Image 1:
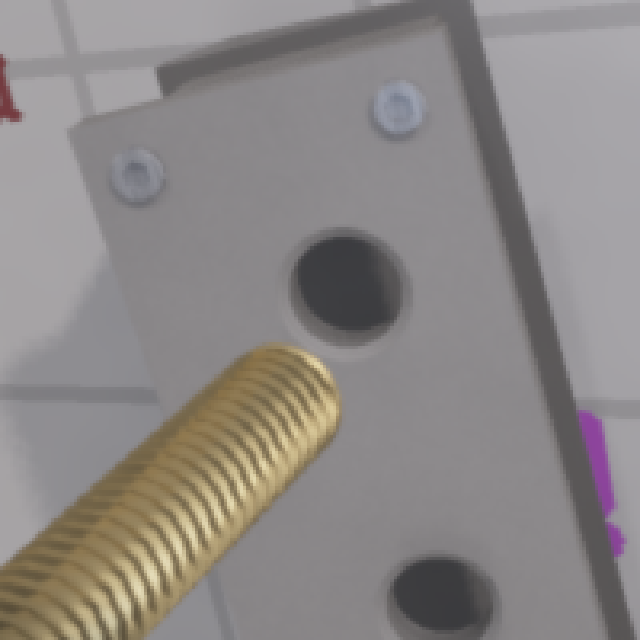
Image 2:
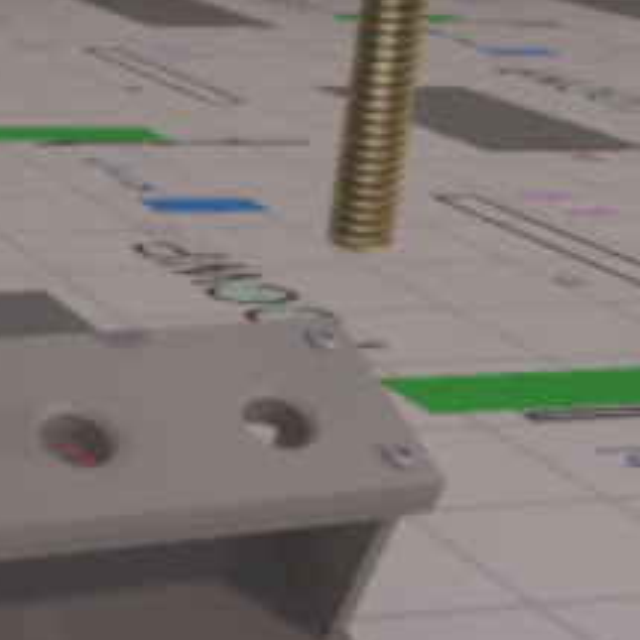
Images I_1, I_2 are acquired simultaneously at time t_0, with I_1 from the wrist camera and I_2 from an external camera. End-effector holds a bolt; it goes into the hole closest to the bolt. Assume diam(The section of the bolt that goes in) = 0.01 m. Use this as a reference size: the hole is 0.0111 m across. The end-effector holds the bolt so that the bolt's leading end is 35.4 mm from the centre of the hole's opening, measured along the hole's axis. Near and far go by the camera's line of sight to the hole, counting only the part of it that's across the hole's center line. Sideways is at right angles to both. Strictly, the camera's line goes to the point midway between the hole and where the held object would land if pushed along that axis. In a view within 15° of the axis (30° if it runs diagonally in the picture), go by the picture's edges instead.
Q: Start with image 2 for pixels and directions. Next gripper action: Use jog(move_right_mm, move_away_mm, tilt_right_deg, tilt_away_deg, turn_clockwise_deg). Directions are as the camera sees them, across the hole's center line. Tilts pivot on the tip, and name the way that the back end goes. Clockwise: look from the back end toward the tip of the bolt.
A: jog(-0.7, -0.6, 13, -12, 0)
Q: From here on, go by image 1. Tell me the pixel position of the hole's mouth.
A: (344, 295)
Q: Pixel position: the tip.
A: (288, 397)
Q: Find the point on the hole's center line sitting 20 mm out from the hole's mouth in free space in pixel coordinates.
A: (317, 353)
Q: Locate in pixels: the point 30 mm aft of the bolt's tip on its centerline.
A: (101, 577)
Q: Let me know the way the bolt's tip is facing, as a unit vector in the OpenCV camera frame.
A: [0.31, -0.46, 0.83]
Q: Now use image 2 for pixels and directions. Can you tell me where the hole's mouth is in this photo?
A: (278, 417)
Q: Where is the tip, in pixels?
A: (358, 241)
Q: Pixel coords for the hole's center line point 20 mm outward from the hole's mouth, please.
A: (319, 320)
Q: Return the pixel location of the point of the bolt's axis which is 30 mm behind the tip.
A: (387, 45)
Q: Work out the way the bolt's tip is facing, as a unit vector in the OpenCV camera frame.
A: [-0.08, 0.96, 0.28]
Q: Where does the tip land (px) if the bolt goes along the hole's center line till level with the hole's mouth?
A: (283, 417)
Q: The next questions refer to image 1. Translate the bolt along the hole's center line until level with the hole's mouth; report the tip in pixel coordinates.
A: (341, 286)
